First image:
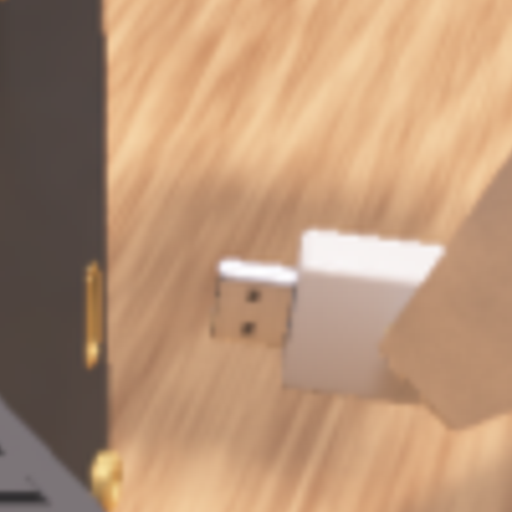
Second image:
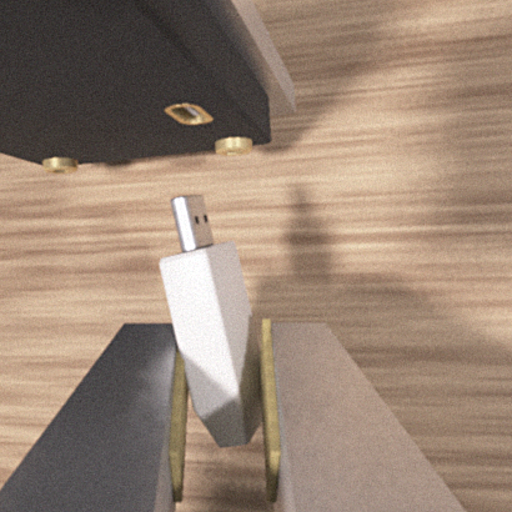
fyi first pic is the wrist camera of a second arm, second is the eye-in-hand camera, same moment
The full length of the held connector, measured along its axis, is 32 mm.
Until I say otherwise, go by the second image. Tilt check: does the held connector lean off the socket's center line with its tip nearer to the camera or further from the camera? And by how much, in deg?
nearer, 4°
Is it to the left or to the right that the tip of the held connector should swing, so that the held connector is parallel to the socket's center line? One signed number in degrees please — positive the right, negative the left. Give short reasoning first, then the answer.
Tip at (186, 196)
30 mm back along its center line: (238, 419)
If it were straight, that would be at (199, 429)
The difference has a component of 39.7 px to the right
At about 7.71 px/mm, that's 39.7 / 7.71 = 5.1 mm
Its tail end leans asin(5.1 / 30) = 10° that way, so its tip points to the left
Answer: +10
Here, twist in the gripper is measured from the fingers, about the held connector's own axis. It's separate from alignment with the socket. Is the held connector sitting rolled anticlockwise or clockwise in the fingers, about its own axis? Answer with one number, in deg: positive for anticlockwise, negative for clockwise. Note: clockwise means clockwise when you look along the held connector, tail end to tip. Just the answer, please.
+17
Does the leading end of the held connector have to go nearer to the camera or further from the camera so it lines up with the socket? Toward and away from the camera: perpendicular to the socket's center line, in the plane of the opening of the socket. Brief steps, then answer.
The second image: tip at (186, 196), socket at (189, 114)
The first image: tip at (215, 300), socket at (92, 316)
Let g be the gap along the axis, d the offset away from the second image's camera, and s the offset to the right in the second image
s ≈ -1.0 mm
In the second image it looks 10.5 mm out along the axis: 0.97 g + 0.26 d = 10.5
In the first image it looks -2.7 mm across the axis (down is positive): 0.97 d - 0.24 s = -2.7
Solving: g = 11.6 mm, d = -3.0 mm
Answer: further
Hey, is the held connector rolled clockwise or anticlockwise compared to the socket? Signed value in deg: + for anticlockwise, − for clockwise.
+3
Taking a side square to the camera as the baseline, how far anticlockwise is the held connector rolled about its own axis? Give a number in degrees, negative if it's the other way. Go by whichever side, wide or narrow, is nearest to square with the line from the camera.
+19
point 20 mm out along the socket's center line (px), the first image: (304, 339)
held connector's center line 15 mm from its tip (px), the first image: (379, 321)
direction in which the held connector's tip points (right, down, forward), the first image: [-0.98, -0.14, 0.11]
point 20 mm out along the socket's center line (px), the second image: (197, 260)
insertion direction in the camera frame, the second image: [-0.06, -1.00, 0.06]
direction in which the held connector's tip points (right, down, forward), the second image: [-0.23, -0.97, -0.01]
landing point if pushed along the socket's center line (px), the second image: (182, 109)
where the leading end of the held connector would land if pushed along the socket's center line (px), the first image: (92, 287)
